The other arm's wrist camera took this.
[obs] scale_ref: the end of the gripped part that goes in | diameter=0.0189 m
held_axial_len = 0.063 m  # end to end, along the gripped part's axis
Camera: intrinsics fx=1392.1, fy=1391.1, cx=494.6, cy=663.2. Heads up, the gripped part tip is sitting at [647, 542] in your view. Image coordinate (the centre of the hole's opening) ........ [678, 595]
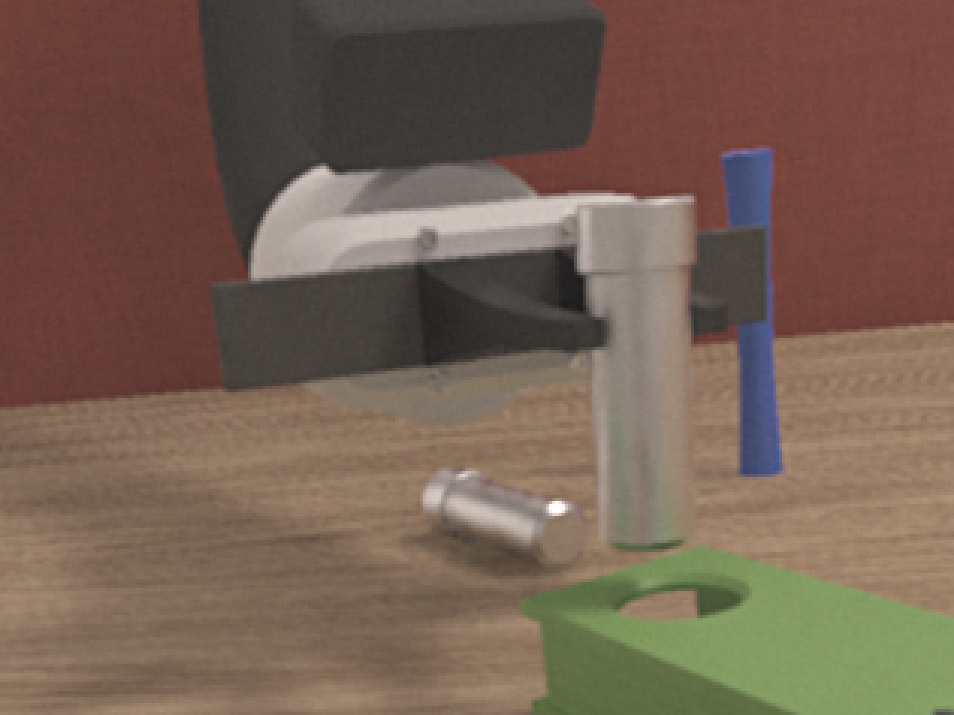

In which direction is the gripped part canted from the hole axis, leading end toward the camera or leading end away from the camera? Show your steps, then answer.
If it were straight, the gripped part would be seen about 73° from end-on
It's seen about 76° from end-on
Its rear end leans 76 - 73 = 3° away from the camera, so its leading end points toward the camera
So: toward
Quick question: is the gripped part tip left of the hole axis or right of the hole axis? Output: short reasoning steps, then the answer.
Leading end at [647, 542], hole at [678, 595]
Gap along the axis ≈ 10.2 mm
Pushed straight in, it lands at [650, 591]
Its miss has a component of 26.7 px left
Scale that way ≈ 5.18 px/mm
Offset = 26.7 / 5.18 = 5.2 mm
So: left
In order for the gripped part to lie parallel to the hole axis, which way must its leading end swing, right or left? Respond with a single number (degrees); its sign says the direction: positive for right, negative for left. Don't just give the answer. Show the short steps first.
Leading end at [647, 542]
50 mm back along its center line: [637, 275]
If it were straight, that would be at [626, 277]
The difference has a component of 10.4 px right
At about 5.56 px/mm, that's 10.4 / 5.56 = 1.9 mm
Its rear end leans asin(1.9 / 50) = 2° that way, so its leading end points left
So: +2
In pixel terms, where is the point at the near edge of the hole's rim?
[680, 617]
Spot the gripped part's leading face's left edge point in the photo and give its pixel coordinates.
[608, 544]
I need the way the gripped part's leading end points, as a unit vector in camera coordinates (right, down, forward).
[0.07, 0.95, 0.32]
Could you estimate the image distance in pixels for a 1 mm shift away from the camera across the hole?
1.7
